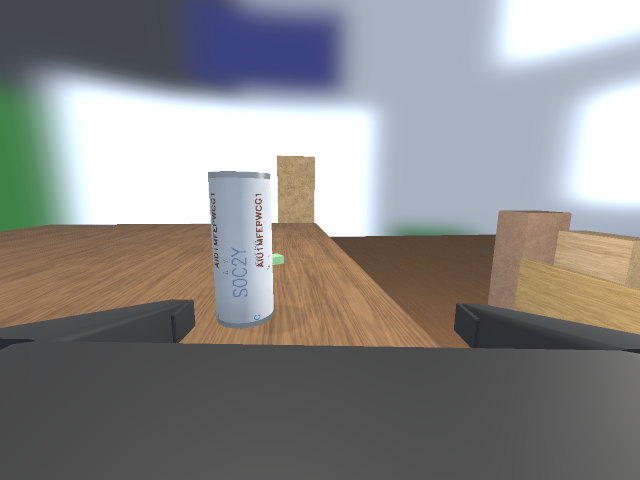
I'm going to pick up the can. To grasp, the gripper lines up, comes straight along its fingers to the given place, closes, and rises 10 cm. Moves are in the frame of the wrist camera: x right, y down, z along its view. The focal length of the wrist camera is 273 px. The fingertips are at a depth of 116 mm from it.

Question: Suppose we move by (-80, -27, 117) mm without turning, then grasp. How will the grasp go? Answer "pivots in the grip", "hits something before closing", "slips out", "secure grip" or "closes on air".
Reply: slips out

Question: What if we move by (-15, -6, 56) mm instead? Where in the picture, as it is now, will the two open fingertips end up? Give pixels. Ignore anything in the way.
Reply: (211, 280) and (386, 282)

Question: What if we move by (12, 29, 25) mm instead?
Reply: (240, 356) and (454, 359)

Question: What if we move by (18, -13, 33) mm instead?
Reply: (255, 272) and (457, 274)

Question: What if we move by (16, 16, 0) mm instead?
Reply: (233, 349) and (493, 354)
